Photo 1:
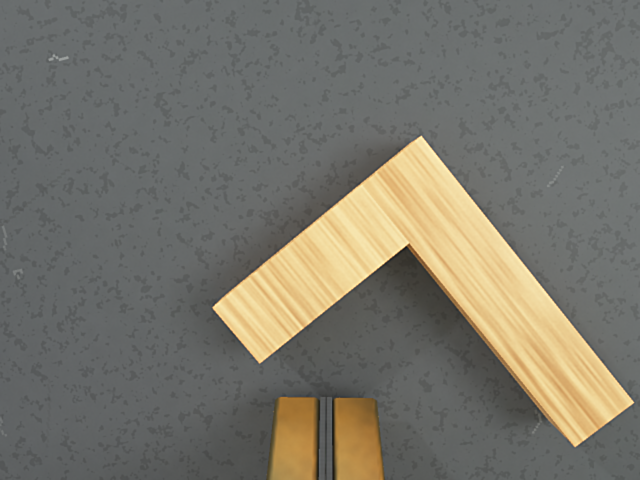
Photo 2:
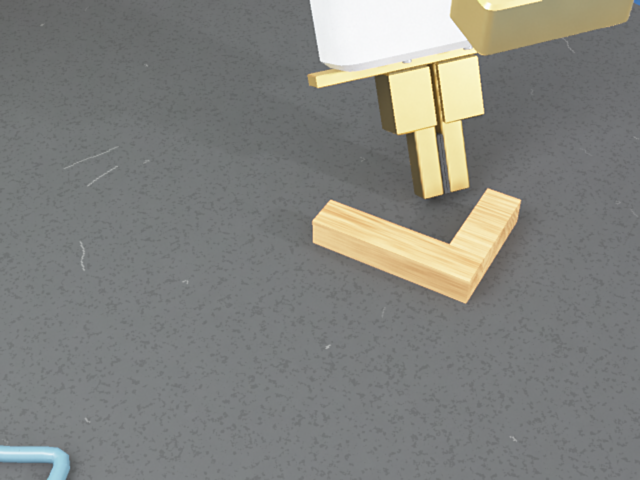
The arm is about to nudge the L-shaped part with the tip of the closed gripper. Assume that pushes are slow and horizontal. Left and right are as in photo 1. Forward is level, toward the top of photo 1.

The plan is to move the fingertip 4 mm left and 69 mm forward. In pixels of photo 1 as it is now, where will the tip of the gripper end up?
(312, 165)

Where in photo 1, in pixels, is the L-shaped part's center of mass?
(425, 283)

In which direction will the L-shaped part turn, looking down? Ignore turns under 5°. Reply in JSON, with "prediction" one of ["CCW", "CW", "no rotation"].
{"prediction": "CW"}
